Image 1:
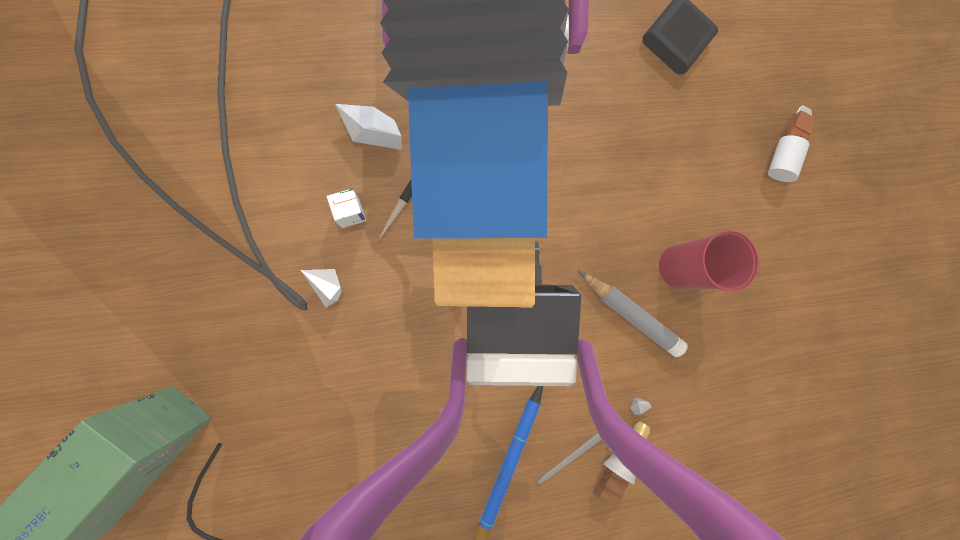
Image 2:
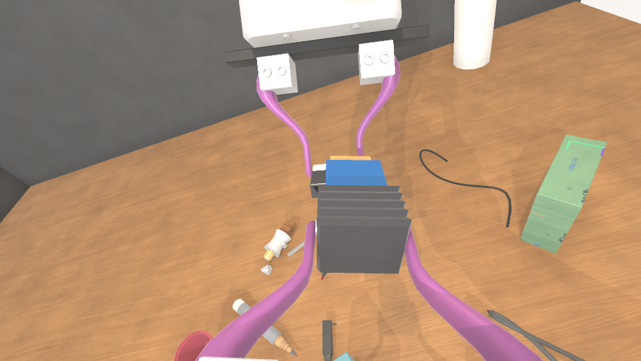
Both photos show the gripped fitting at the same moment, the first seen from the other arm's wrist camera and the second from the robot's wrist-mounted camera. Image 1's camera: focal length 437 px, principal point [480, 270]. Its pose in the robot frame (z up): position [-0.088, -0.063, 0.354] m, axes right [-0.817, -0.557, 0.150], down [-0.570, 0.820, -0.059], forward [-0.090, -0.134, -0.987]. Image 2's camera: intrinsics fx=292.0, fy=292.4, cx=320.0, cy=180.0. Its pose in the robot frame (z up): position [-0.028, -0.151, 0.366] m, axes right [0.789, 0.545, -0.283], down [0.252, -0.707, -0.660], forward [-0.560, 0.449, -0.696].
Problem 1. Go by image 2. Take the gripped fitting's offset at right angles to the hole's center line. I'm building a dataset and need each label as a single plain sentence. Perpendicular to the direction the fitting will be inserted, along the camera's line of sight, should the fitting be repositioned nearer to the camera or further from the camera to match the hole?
It should be repositioned further from the camera.

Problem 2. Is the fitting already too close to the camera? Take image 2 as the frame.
Yes

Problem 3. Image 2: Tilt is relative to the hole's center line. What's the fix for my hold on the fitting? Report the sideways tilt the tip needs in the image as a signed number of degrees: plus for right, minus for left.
1.9°

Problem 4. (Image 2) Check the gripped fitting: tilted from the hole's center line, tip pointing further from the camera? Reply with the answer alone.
No

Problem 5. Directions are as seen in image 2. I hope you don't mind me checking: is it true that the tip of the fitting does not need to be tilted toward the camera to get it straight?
Yes

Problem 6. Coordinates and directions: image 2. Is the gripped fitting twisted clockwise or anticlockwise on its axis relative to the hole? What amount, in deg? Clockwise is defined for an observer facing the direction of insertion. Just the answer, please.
7.4° clockwise

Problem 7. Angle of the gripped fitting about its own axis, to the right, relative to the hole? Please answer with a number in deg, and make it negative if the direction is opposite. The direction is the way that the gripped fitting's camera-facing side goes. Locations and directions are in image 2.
7.4
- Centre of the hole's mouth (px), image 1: [522, 288]
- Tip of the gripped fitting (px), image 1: [485, 304]
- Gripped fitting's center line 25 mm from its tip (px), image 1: [483, 176]
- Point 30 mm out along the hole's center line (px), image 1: [527, 160]
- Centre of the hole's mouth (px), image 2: [335, 189]
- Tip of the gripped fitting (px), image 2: [350, 159]
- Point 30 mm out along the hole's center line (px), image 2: [334, 226]
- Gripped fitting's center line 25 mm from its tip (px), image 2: [353, 188]
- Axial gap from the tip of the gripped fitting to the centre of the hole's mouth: 1 mm
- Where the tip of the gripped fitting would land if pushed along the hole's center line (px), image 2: [349, 157]
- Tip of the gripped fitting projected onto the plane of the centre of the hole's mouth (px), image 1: [485, 311]

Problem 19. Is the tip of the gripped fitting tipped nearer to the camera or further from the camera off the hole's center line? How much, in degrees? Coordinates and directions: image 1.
3.1° nearer

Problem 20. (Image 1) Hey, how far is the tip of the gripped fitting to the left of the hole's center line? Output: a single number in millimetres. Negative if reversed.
8
